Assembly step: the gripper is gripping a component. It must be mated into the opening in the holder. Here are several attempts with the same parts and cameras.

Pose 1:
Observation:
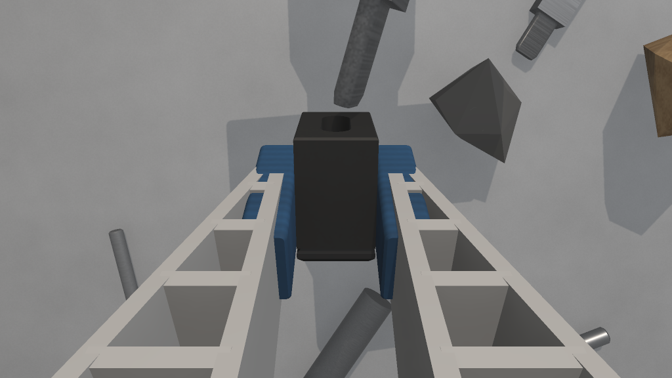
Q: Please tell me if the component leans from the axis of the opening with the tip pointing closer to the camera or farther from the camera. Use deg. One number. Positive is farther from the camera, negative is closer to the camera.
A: -3
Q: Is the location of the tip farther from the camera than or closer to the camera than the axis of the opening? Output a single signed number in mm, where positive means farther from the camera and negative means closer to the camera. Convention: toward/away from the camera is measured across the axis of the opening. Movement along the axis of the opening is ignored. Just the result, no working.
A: 5
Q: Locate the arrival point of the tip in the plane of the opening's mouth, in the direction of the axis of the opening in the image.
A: (345, 117)

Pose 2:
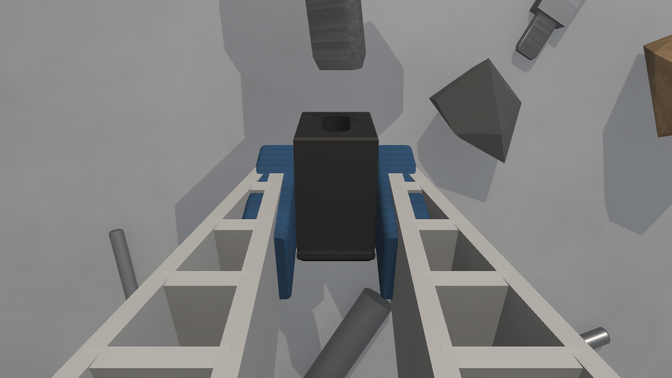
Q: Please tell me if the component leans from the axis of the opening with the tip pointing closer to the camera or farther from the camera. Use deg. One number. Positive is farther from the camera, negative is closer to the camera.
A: 0
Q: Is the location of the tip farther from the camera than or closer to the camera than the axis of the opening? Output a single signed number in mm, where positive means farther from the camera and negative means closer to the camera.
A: -3
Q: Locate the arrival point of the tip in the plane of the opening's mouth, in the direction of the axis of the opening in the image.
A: (339, 126)

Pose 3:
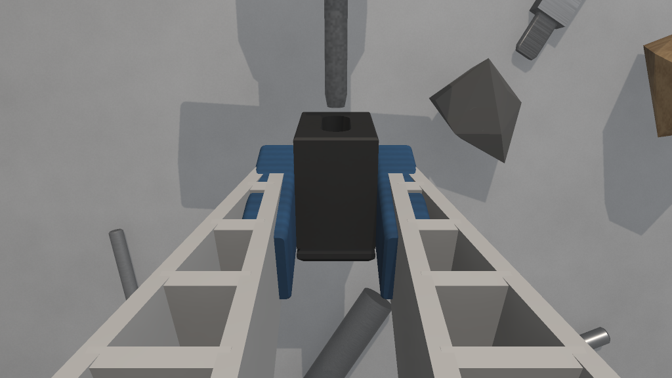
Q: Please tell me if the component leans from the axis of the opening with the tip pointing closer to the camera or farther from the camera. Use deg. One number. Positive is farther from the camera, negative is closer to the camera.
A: 0
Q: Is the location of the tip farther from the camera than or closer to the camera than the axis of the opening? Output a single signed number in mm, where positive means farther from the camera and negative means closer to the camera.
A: 0
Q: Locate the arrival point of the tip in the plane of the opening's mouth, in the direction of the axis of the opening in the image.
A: (336, 123)

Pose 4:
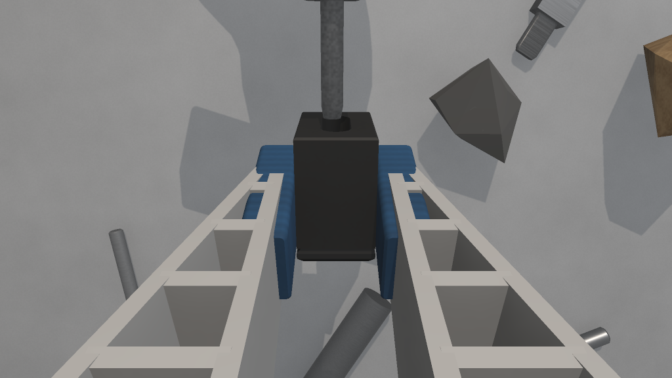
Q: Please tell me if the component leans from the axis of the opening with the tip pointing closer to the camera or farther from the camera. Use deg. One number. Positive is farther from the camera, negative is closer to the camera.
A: 0
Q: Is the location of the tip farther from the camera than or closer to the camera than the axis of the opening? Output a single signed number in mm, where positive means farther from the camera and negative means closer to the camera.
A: 0
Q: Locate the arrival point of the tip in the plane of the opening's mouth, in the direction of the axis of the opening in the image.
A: (332, 123)

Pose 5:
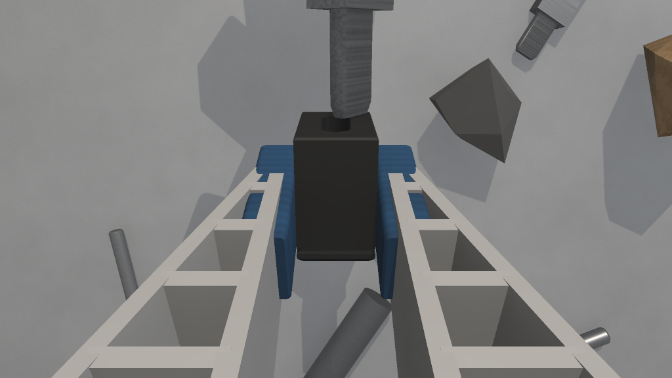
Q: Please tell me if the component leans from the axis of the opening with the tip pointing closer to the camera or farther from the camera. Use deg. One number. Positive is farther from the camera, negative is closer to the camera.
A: -2
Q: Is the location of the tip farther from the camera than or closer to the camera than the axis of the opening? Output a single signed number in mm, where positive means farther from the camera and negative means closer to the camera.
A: 7
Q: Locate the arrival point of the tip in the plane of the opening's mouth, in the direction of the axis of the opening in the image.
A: (351, 116)

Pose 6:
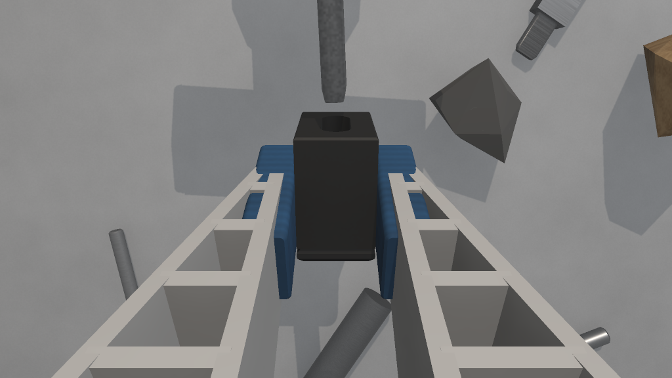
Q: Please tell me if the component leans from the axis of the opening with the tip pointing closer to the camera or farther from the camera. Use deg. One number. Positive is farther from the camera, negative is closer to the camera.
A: -4
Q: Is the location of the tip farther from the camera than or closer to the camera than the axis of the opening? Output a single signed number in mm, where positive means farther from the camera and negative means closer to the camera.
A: -6
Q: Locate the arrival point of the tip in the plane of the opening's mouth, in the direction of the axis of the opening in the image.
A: (335, 129)

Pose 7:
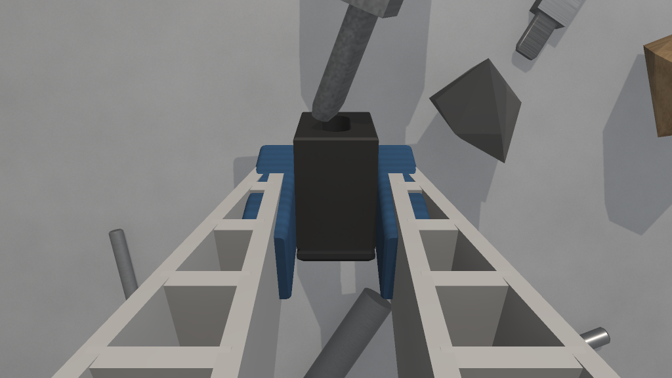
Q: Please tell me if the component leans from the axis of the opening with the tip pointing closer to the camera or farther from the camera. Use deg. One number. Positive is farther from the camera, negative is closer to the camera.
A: 6
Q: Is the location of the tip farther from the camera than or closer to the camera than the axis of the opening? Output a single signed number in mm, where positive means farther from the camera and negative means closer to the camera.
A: -2
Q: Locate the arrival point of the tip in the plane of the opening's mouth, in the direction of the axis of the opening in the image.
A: (324, 125)
